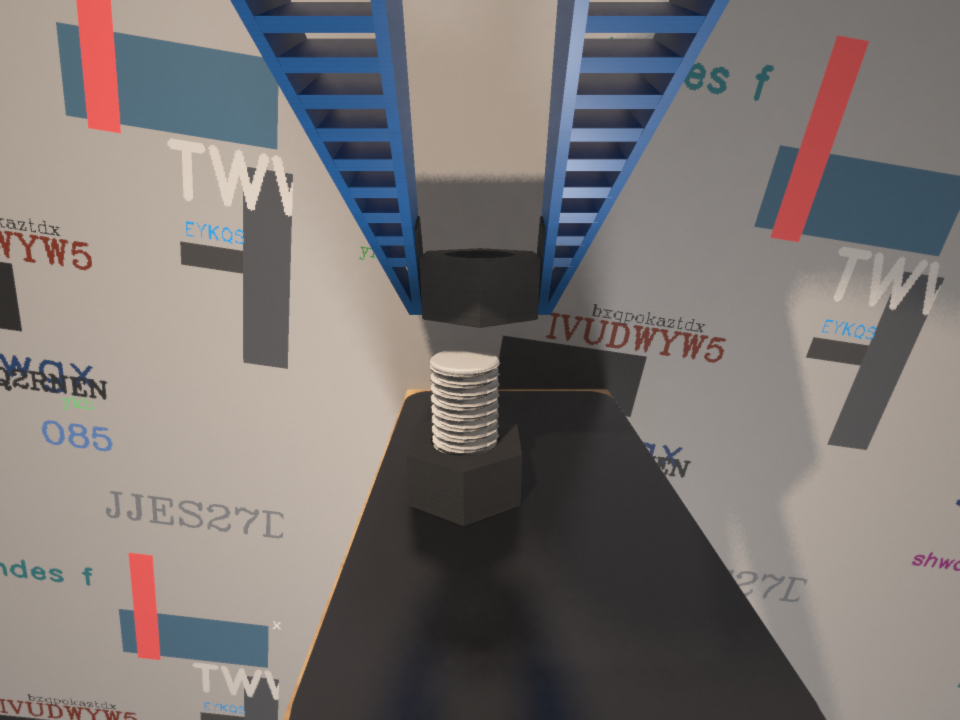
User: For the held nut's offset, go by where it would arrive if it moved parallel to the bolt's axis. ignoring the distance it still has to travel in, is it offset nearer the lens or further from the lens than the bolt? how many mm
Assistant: further from the lens, 9.3 mm
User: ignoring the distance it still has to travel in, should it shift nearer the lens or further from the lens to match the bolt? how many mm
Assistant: nearer the lens, 9.3 mm
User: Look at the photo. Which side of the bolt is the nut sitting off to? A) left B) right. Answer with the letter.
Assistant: B
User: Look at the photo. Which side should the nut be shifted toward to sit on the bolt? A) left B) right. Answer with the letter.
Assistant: A
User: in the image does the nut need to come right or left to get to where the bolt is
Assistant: left
